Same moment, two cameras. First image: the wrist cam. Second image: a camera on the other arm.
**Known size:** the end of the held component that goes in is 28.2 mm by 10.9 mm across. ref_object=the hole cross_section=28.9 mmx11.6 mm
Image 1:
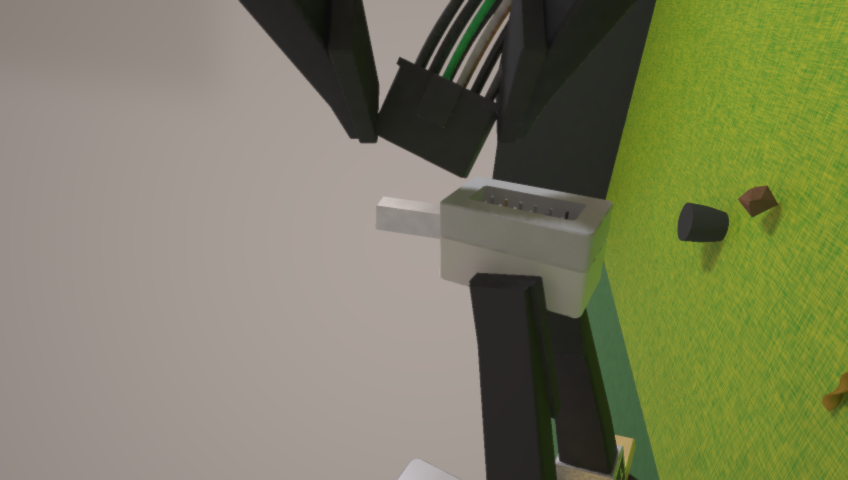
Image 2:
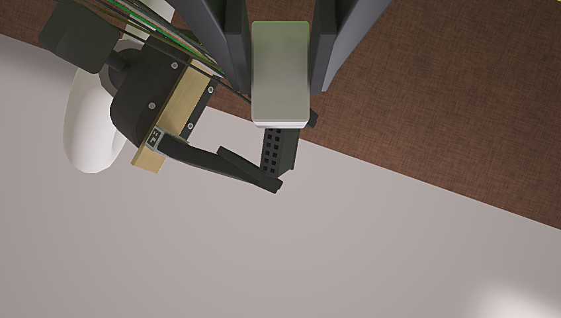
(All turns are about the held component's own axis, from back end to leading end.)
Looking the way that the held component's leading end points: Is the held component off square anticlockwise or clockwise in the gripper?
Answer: clockwise
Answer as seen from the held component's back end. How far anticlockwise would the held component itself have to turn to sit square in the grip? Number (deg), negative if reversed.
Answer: 12
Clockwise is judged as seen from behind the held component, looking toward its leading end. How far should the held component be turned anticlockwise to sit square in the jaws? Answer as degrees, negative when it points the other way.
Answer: 12
